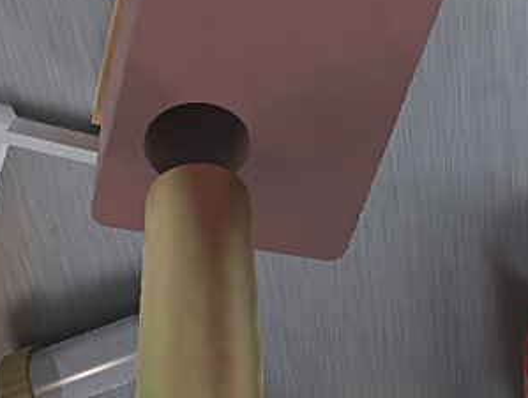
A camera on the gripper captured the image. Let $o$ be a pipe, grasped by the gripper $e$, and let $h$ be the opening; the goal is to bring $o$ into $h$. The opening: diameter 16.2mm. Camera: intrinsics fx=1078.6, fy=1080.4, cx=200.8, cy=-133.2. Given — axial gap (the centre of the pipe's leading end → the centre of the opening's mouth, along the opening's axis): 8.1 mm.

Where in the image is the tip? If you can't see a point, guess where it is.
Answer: (198, 203)
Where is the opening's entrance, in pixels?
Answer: (197, 144)
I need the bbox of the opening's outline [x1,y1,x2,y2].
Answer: [143, 102, 250, 185]
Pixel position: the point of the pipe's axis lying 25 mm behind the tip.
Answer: (199, 351)
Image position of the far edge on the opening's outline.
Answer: (197, 185)
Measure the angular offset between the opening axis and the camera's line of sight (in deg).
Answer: 42 degrees
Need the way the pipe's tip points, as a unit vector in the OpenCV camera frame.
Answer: [-0.01, -0.46, 0.89]
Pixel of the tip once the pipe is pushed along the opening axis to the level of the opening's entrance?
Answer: (198, 164)
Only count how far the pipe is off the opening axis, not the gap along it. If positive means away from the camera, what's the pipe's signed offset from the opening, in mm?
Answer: +3.8 mm
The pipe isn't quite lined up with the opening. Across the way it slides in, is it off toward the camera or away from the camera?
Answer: away
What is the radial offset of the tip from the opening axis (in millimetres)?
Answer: 3.8 mm
